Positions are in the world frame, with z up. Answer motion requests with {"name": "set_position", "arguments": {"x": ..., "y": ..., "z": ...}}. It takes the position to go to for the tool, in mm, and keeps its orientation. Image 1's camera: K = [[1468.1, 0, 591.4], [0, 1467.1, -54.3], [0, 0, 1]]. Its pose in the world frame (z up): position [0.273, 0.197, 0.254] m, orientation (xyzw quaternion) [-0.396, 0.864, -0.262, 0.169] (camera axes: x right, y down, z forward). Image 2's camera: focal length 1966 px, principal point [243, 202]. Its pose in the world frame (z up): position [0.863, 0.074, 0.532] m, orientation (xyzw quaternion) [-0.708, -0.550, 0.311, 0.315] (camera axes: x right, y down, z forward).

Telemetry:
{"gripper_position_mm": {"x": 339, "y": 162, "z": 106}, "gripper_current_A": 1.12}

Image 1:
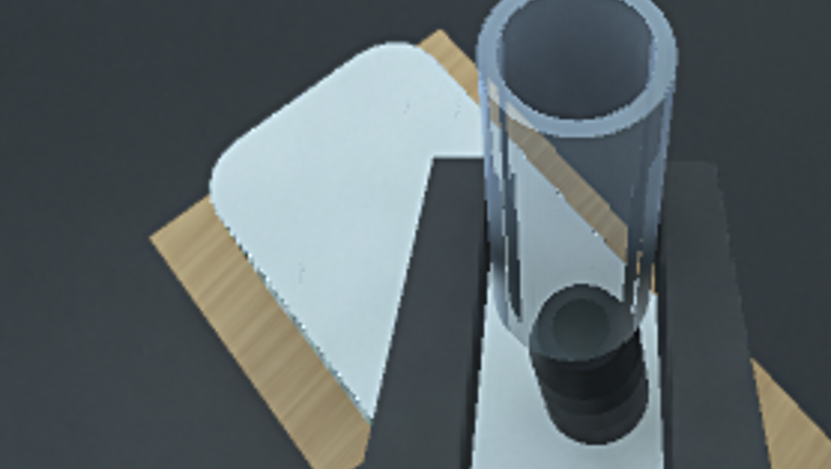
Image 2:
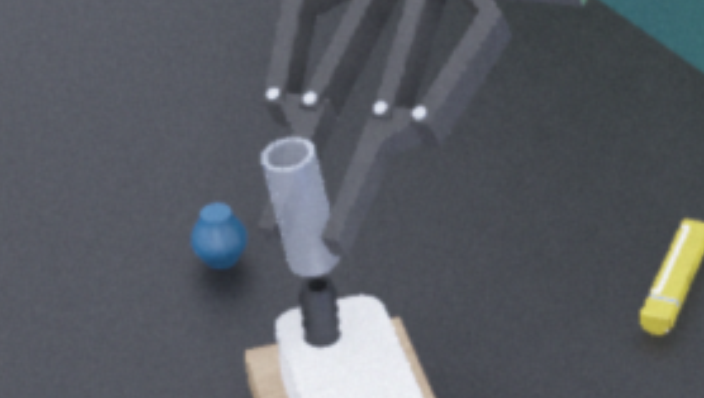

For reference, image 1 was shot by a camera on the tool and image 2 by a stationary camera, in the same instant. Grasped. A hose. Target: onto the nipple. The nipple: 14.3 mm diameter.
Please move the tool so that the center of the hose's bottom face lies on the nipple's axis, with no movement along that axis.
{"name": "set_position", "arguments": {"x": 339, "y": 162, "z": 106}}
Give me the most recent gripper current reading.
1.12 A
